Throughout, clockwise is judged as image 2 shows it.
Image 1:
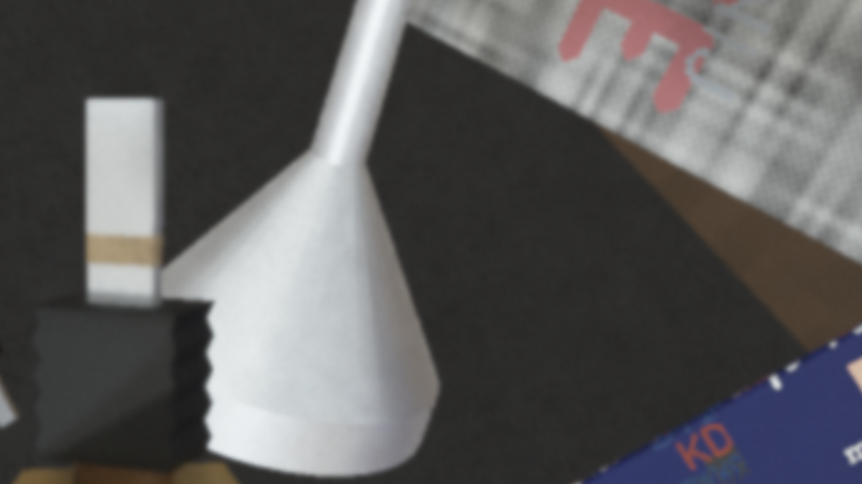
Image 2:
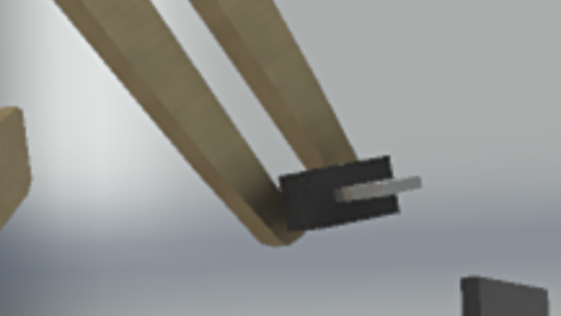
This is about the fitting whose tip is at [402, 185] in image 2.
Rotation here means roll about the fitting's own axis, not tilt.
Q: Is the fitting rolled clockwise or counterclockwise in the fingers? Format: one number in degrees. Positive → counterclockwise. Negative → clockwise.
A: -25.0
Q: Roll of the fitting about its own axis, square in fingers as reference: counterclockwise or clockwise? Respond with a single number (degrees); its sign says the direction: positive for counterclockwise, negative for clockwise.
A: -25.0
